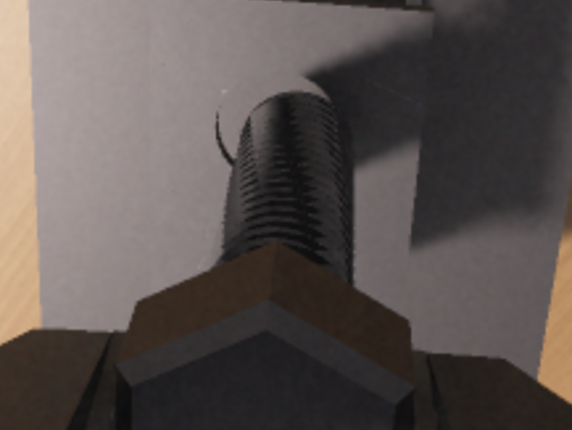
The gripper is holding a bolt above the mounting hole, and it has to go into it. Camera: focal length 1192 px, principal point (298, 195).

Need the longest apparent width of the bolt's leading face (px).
105 px
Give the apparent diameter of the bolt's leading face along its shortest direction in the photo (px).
97 px
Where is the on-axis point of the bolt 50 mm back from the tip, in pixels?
(274, 331)
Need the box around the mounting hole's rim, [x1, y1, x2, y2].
[215, 71, 340, 188]
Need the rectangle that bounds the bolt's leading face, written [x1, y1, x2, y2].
[244, 93, 349, 190]
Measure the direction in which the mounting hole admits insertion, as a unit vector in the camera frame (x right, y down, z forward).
[0.08, -0.42, 0.91]
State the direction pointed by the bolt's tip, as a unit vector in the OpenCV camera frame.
[0.04, -0.42, 0.91]
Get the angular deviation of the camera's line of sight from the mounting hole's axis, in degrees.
22°
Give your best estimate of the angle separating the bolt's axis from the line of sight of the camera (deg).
22°
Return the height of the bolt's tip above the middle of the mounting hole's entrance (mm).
2.5 mm
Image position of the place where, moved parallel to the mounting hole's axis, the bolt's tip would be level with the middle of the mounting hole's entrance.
(298, 136)
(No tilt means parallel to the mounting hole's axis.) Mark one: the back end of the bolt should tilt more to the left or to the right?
left
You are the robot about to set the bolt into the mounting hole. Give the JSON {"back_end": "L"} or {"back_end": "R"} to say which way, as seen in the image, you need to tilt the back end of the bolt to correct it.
{"back_end": "L"}
